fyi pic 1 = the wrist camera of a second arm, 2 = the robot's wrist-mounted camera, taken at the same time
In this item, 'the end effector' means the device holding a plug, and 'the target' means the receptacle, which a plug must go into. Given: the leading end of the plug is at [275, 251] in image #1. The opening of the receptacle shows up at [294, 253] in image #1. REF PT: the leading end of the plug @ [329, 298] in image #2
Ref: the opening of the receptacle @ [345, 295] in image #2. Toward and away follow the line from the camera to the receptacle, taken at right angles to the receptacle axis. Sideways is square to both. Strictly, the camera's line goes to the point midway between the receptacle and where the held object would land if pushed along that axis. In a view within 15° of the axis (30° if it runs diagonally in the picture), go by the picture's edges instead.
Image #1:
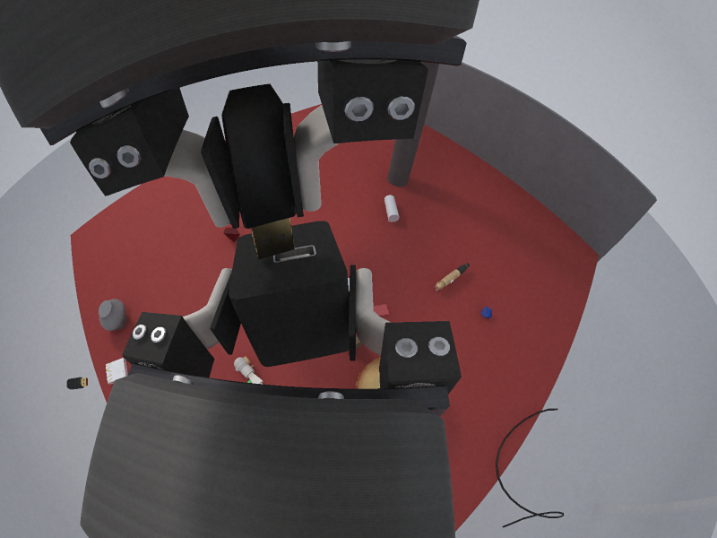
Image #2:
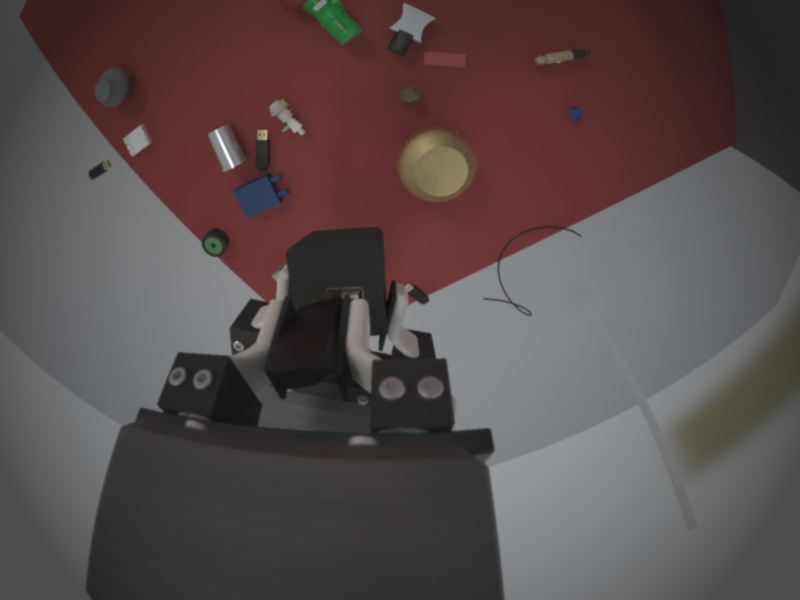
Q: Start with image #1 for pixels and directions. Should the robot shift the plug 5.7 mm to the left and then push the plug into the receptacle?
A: Not yet. That move goes the wrong way. Turn the plug 11° clockwise, as seen from its tail end. Move the plug 5.7 mm to the right. Then guide it straight in.
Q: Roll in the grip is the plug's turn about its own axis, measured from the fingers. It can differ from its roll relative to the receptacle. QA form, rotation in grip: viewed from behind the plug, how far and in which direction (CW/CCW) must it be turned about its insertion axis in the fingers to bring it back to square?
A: 13° CW
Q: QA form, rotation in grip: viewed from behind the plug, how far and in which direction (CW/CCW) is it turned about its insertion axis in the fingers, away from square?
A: 13° CCW
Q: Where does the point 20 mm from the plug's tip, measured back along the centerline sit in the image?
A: [264, 192]
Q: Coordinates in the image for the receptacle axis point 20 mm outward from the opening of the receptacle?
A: [283, 196]
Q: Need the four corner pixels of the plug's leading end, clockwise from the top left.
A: [256, 253], [291, 243], [295, 249], [258, 260]
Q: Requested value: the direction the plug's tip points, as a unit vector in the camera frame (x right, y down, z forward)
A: [0.02, 0.80, 0.60]
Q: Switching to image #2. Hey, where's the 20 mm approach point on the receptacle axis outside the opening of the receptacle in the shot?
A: [336, 318]
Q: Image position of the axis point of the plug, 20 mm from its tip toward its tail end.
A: [318, 322]
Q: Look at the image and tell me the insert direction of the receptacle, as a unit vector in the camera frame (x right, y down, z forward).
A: [-0.03, -0.37, 0.93]
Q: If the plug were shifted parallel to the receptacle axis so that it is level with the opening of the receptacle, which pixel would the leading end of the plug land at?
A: [330, 296]
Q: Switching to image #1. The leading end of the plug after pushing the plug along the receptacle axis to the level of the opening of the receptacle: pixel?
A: [277, 256]
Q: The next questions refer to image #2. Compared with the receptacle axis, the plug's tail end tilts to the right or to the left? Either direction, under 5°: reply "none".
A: none
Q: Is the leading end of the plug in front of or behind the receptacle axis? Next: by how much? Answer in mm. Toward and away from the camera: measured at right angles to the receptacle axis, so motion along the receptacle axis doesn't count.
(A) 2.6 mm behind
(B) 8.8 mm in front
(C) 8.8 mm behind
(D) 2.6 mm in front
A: A
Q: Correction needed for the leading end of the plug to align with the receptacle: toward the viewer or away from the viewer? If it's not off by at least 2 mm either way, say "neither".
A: toward
